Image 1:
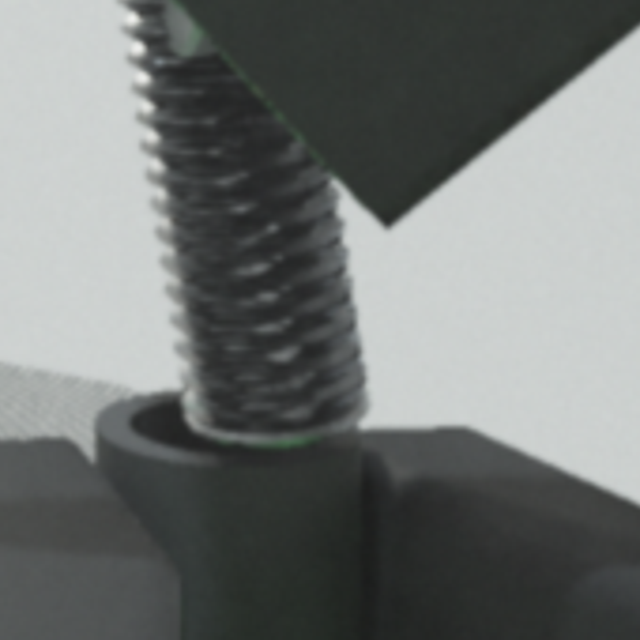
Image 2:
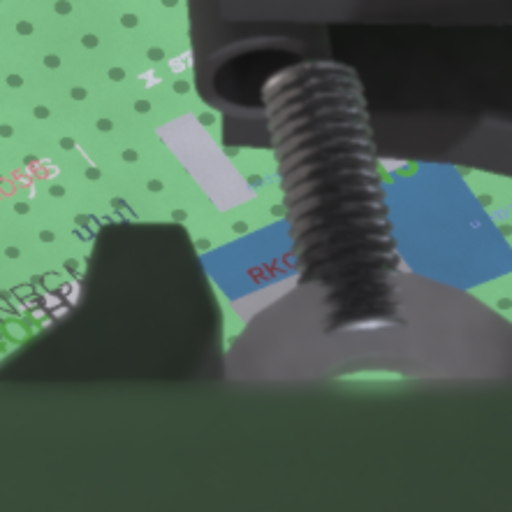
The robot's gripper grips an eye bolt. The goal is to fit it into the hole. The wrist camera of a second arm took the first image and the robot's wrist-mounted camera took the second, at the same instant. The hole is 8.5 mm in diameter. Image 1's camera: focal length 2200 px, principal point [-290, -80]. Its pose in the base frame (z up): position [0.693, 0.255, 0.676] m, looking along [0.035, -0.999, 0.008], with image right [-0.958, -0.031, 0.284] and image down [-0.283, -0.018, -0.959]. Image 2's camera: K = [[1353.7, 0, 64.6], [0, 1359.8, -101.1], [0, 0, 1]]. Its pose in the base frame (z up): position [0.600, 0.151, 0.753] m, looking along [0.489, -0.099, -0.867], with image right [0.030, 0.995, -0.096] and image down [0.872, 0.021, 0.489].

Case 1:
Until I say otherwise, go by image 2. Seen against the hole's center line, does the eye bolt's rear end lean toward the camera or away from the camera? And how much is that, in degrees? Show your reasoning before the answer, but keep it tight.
If it were straight, the eye bolt would be seen about 56° from end-on
It's seen about 65° from end-on
Its rear end leans 65 - 56 = 9° away from the camera, so its tip points toward the camera
Answer: away, 9°

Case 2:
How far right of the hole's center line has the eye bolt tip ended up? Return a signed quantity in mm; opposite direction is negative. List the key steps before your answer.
Tip at [309, 81], hole at [263, 79]
Gap along the axis ≈ 1.5 mm
Pushed straight in, it lands at [307, 66]
Its miss has a component of 45.0 px right
Scale that way ≈ 12.29 px/mm
Offset = 45.0 / 12.29 = 3.7 mm
Answer: 3.7

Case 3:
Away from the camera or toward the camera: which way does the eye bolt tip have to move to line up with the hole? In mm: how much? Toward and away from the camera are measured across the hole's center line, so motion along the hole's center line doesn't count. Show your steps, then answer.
Image 2: tip at [309, 81], hole at [263, 79]
Image 1: tip at [278, 414], hole at [226, 425]
Let g be the gap along the axis, d the offset away from image 2's camera, and s the offset to the right in image 2
s ≈ 3.7 mm
In image 2 it looks 0.6 mm out along the axis: 0.82 g + 0.57 d - 0.01 s = 0.6
In image 1 it looks 2.2 mm across the axis (right is positive): -0.94 d + 0.34 s = 2.2
Solving: g = 1.5 mm, d = -1.0 mm
Answer: away, 1.0 mm
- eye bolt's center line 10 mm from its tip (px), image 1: [243, 190]
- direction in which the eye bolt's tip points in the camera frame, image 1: [0.18, 0.97, 0.13]
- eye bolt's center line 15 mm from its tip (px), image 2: [347, 262]
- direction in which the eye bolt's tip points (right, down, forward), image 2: [-0.08, -0.82, 0.56]
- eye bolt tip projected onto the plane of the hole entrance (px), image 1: [279, 449]

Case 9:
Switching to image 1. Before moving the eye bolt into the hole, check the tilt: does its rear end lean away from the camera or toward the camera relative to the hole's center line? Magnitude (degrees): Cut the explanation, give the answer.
toward, 6°
